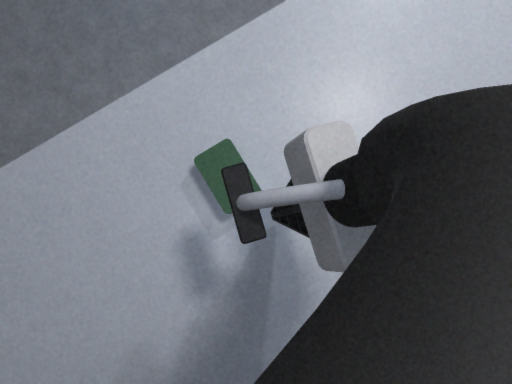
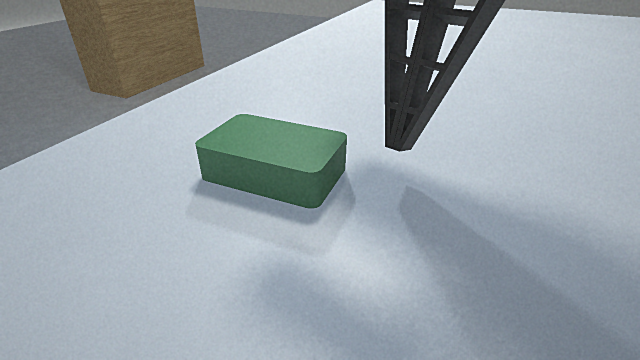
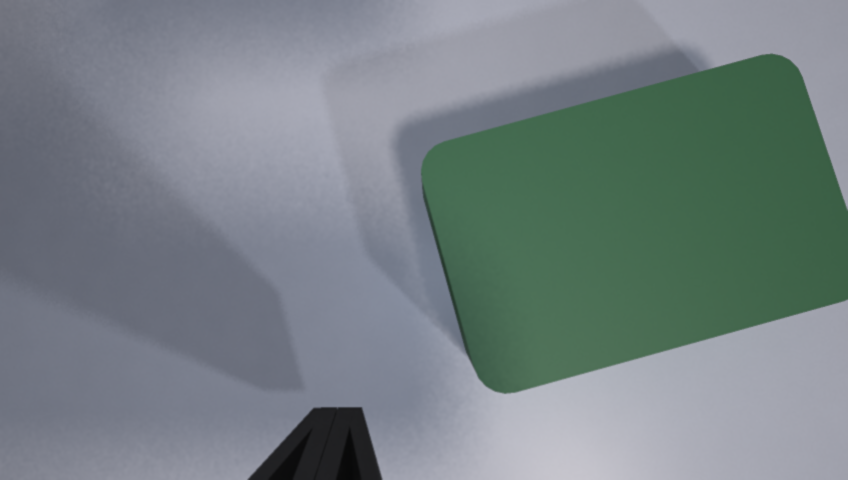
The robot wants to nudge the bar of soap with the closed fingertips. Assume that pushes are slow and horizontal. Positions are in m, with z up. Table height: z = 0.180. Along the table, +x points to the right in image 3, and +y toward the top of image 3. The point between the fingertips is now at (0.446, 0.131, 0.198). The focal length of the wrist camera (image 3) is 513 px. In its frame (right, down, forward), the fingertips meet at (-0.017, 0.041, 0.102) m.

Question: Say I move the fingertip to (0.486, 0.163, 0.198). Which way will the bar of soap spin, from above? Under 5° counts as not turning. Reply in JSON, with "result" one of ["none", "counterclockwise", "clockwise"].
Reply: {"result": "none"}

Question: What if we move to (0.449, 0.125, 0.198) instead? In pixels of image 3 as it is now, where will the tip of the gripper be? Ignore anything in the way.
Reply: (355, 477)
